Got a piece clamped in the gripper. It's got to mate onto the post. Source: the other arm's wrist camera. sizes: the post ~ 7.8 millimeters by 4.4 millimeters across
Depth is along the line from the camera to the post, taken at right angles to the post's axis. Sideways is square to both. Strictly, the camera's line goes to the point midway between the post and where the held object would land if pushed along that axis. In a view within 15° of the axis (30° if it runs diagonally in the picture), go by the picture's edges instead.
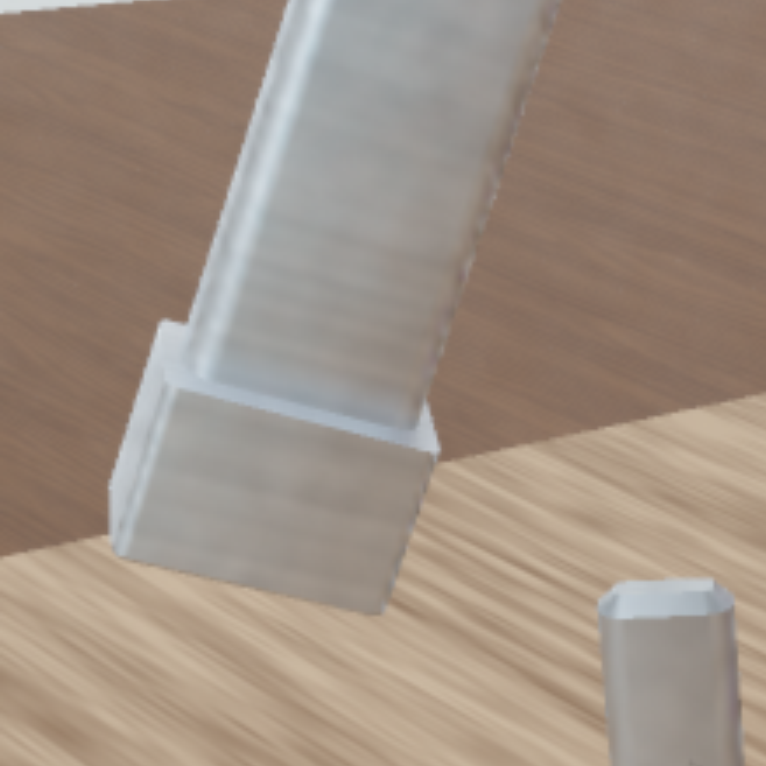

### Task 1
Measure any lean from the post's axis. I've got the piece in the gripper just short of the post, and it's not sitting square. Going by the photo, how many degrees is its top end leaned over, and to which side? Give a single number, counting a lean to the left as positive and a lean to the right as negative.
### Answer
-21.6°
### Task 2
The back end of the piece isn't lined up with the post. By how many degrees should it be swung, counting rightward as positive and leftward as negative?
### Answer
-21.6°
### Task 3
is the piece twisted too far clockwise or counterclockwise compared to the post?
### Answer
counterclockwise
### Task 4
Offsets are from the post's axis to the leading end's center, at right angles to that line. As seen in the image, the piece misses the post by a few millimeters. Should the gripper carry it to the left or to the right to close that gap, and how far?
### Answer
To the right, 23 mm
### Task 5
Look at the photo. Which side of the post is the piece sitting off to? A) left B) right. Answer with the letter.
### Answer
A
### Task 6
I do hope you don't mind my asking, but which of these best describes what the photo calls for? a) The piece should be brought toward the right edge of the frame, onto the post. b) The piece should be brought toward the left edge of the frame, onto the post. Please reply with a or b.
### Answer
a
